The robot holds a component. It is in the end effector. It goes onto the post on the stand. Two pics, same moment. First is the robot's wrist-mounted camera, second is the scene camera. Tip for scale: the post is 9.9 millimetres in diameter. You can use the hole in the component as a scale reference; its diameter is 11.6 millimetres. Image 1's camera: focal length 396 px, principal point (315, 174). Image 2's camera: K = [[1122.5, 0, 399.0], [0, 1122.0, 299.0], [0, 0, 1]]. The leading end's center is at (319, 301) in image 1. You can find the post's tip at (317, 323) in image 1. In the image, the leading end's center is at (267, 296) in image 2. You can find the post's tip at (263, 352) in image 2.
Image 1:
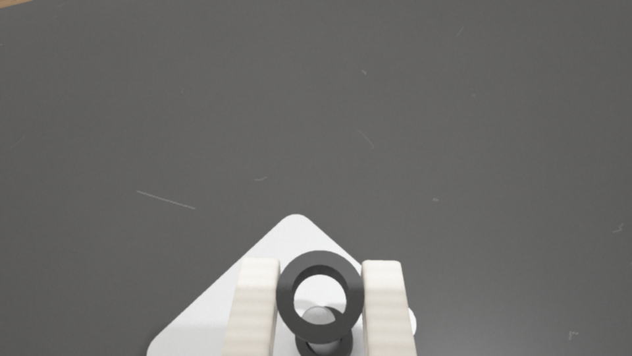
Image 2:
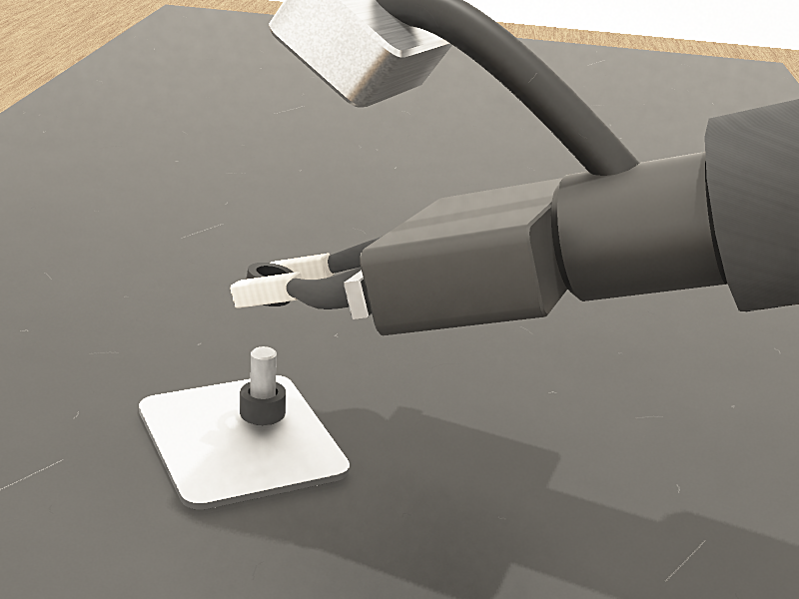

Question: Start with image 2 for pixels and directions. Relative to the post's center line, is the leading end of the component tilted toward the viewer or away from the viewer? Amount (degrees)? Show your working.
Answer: Leading end at (267, 296)
10 mm back along its center line: (271, 272)
If it were straight, that would be at (267, 272)
The difference has a component of 0.5 px away from the viewer
At about 1.15 px/mm, that's 0.5 / 1.15 = 0.4 mm
Its back end leans asin(0.4 / 10) = 2° that way, so its leading end points toward the viewer
So: 2° toward

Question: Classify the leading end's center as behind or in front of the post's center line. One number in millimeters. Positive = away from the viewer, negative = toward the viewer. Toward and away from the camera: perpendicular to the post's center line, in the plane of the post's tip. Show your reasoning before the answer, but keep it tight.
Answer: Image 2: leading end at (267, 296), post at (263, 352)
Image 1: leading end at (319, 301), post at (317, 323)
Let g be the gap along the axis, d the offset away from image 2's camera, and s the offset to the right in image 2
s ≈ 1.0 mm
In image 2 it looks 20.7 mm out along the axis: 0.87 g + 0.49 d = 20.7
In image 1 it looks 2.7 mm across the axis (right is positive): 1.0 d - 0.04 s = 2.7
Solving: g = 22.2 mm, d = 2.7 mm
So: 2.7

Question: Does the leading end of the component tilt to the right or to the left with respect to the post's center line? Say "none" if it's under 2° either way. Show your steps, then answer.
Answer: Leading end at (267, 296)
10 mm back along its center line: (271, 272)
If it were straight, that would be at (267, 272)
The difference has a component of 3.8 px to the right
At about 2.71 px/mm, that's 3.8 / 2.71 = 1.4 mm
Its back end leans asin(1.4 / 10) = 8° that way, so its leading end points to the left
So: left

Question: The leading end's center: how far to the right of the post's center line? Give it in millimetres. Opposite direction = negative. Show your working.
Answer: Leading end at (267, 296), post at (263, 352)
Gap along the axis ≈ 22.2 mm
Pushed straight on, it lands at (266, 348)
Its miss has a component of 2.6 px to the right
Scale that way ≈ 2.64 px/mm
Offset = 2.6 / 2.64 = 1.0 mm
So: 1.0
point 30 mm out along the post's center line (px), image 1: (302, 293)
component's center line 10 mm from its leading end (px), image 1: (320, 293)
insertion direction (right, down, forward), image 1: [0.11, 0.53, 0.84]
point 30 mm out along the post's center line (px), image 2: (264, 280)
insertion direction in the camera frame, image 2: [-0.07, 0.89, 0.44]
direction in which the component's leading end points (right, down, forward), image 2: [-0.20, 0.90, 0.38]
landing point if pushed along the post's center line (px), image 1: (328, 322)

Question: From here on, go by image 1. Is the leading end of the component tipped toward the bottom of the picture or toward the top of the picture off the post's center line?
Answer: up
